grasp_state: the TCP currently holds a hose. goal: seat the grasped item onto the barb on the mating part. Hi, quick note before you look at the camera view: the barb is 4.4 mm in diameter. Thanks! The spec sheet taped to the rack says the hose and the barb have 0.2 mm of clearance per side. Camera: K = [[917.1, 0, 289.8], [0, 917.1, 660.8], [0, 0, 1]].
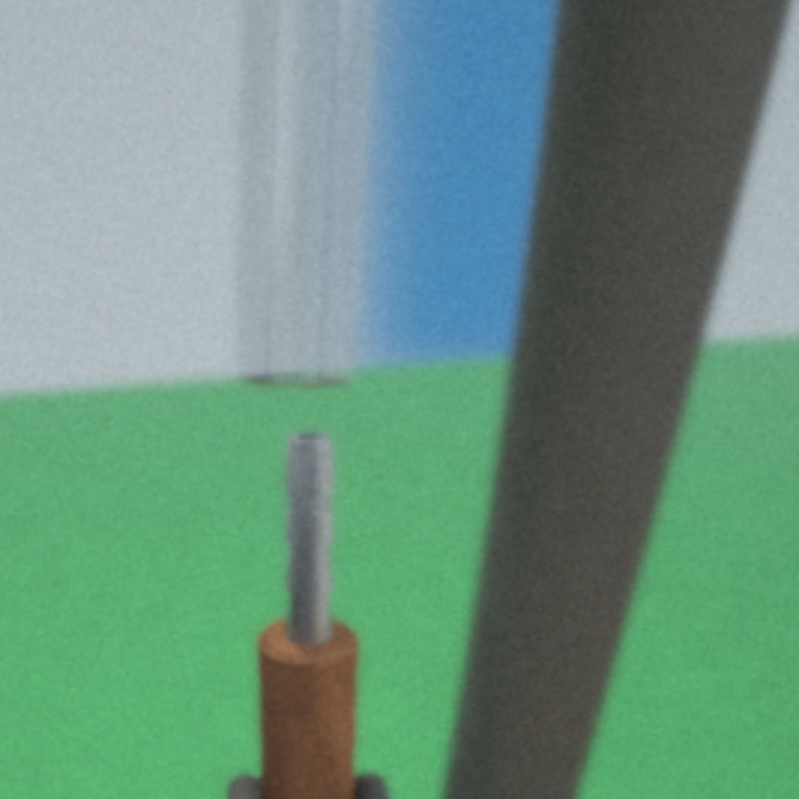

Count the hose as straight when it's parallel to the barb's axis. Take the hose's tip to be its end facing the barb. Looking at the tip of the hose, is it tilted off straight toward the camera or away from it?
Toward
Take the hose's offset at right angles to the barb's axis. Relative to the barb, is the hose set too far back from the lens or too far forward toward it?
Too far back from the lens, 11 mm.
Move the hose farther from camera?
No
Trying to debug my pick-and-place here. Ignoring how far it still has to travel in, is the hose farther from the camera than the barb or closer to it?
Farther
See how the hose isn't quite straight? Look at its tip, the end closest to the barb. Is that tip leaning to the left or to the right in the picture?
Left
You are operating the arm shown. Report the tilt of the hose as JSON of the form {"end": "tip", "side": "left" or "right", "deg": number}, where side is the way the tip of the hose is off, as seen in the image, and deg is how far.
{"end": "tip", "side": "left", "deg": 2}
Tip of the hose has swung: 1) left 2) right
1
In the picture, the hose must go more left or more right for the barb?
More right
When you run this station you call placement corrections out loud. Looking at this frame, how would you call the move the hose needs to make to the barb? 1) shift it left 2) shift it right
2
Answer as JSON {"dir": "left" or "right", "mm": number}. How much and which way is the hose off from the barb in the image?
{"dir": "left", "mm": 1}
